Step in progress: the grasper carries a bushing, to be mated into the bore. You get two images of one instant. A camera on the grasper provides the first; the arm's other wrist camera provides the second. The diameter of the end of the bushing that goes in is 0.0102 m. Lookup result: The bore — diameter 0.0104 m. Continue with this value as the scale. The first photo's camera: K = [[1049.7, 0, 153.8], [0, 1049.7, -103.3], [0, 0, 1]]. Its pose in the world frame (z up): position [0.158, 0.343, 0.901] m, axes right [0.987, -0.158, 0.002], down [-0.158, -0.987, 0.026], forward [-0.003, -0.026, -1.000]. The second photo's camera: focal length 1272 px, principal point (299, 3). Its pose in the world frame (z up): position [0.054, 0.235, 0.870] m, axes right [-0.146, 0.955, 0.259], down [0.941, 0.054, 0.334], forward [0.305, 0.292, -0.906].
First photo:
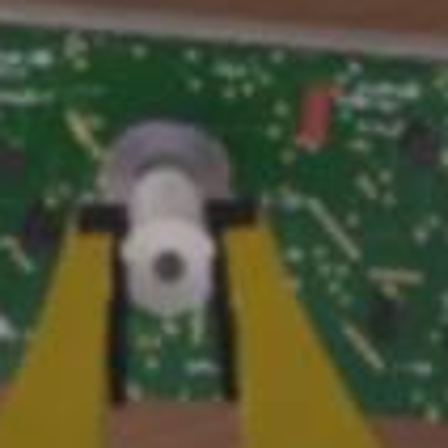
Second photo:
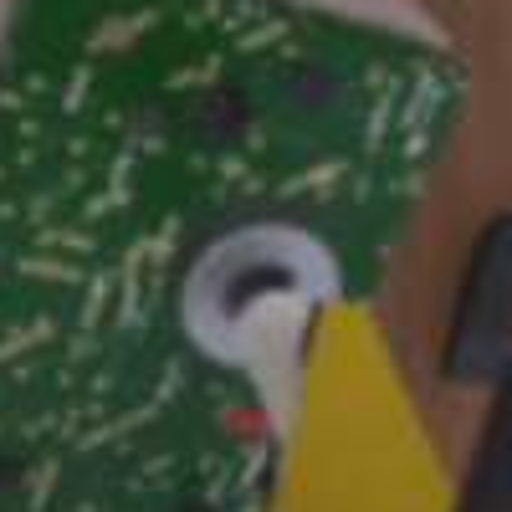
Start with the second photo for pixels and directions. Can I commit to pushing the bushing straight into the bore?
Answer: Yes. It's lined up and straight, so slide it straight in.
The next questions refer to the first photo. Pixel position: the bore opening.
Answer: (165, 187)
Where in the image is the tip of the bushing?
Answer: (166, 198)
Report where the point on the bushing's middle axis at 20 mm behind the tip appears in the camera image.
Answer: (167, 238)
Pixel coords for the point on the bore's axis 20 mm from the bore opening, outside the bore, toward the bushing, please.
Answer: (167, 225)
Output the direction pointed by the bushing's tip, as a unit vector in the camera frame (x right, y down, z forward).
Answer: [0.00, -0.03, 1.00]
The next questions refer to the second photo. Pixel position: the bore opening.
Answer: (263, 300)
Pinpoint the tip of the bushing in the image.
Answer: (273, 323)
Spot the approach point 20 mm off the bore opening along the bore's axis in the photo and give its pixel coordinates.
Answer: (298, 383)
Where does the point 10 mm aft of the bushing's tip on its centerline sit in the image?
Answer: (290, 365)
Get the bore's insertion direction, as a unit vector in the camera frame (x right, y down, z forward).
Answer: [-0.26, -0.33, 0.91]
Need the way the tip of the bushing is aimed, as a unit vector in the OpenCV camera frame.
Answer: [-0.26, -0.33, 0.91]
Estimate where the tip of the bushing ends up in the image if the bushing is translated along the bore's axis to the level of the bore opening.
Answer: (263, 299)
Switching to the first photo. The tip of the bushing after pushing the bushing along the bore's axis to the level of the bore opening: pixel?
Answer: (165, 187)
